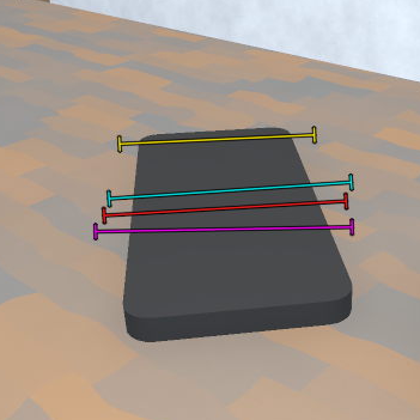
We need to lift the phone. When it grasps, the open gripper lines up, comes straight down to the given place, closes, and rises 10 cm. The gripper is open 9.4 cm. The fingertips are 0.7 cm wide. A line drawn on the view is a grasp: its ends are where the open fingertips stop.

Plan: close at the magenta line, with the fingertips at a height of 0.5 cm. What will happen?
It's held firmly, and lifts cleanly.
